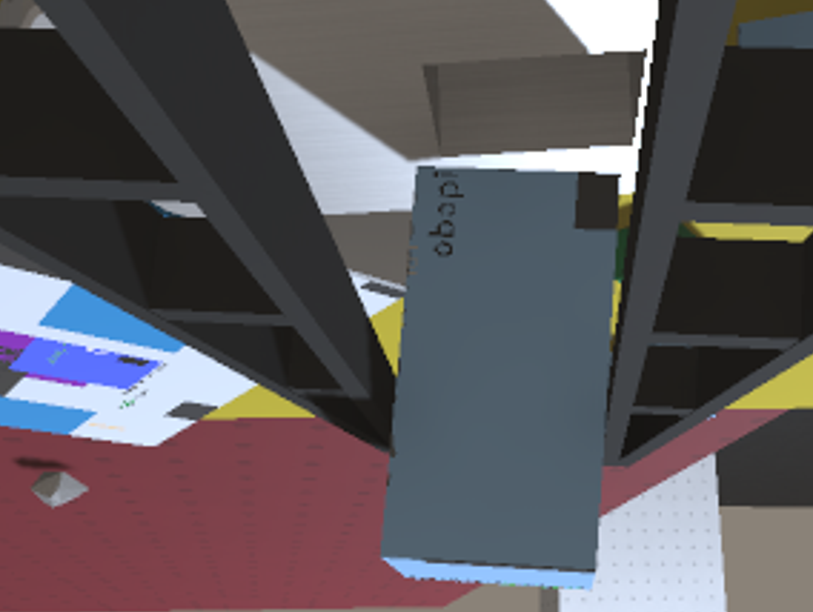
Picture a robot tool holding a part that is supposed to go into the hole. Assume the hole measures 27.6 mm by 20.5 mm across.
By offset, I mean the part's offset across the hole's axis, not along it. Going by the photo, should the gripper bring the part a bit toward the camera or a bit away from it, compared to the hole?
A bit toward the camera, 7.4 mm.

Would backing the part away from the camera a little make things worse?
Yes

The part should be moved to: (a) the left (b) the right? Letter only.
b

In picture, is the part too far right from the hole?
No

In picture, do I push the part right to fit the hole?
Yes

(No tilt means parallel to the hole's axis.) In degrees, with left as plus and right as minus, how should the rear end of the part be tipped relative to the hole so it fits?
-6.5°
